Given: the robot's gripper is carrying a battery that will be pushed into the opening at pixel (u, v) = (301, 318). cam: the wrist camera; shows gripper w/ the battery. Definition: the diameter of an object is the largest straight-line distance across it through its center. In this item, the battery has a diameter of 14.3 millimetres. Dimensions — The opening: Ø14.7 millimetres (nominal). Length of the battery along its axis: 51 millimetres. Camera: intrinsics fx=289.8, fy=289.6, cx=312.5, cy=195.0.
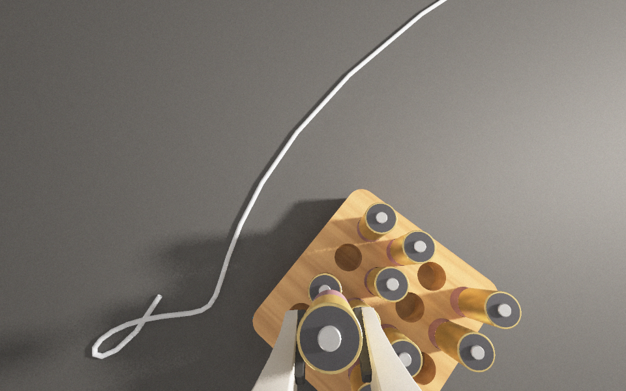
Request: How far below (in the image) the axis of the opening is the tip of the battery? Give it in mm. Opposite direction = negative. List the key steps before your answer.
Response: Tip at [330, 309], opening at [301, 318]
Gap along the axis ≈ 42.1 mm
Pushed straight in, it lands at [329, 299]
Its miss has a component of 19.0 px toward the top of the picture
Scale that way ≈ 2.05 px/mm
Offset = 19.0 / 2.05 = 9.3 mm
Final answer: -9.3

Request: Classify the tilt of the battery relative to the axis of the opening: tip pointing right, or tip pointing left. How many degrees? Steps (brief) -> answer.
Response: Tip at [330, 309]
50 mm back along its center line: [329, 337]
If it were straight, that would be at [332, 337]
The difference has a component of 3.2 px left
At about 4.66 px/mm, that's 3.2 / 4.66 = 0.7 mm
Its back end leans asin(0.7 / 50) = 1° that way, so its tip points right
Final answer: Right, 1 deg
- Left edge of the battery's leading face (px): [311, 308]
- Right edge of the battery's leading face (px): [349, 309]
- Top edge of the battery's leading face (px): [330, 289]
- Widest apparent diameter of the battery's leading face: 40 px
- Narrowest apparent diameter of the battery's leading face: 37 px
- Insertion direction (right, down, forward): [0.05, 0.26, 0.97]
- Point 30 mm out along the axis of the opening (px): [295, 329]
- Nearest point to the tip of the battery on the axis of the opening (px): [291, 335]
